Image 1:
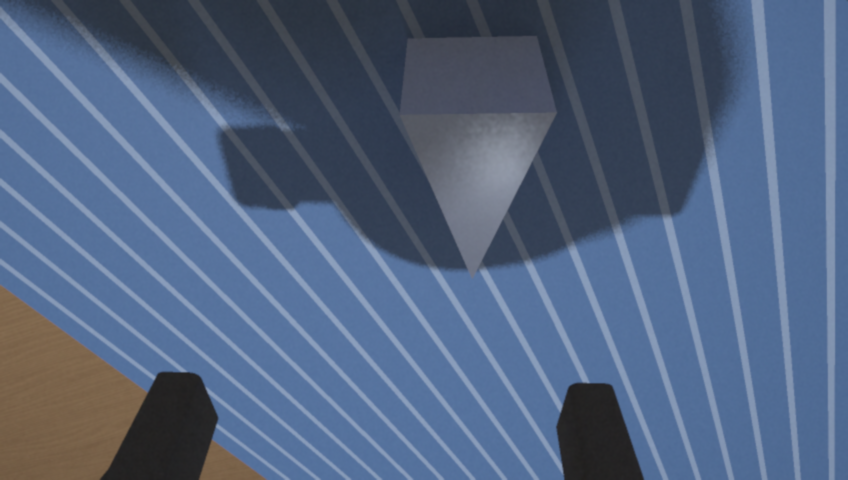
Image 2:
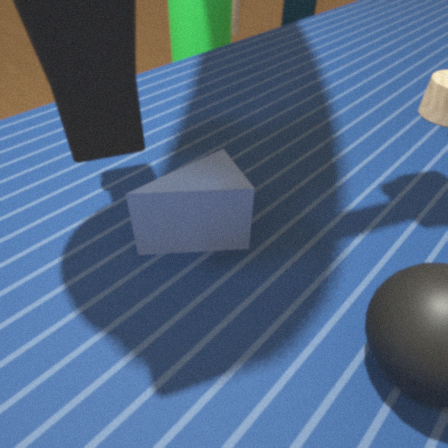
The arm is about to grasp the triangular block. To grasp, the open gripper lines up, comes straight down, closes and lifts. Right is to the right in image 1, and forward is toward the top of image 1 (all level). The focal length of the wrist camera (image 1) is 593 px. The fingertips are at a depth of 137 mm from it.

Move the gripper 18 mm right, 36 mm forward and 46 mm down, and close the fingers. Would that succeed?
Yes

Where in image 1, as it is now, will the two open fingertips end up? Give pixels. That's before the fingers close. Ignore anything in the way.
[300, 157] and [631, 164]

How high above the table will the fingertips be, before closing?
29 mm

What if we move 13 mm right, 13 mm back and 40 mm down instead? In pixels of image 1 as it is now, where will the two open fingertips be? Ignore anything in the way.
[304, 304] and [579, 311]
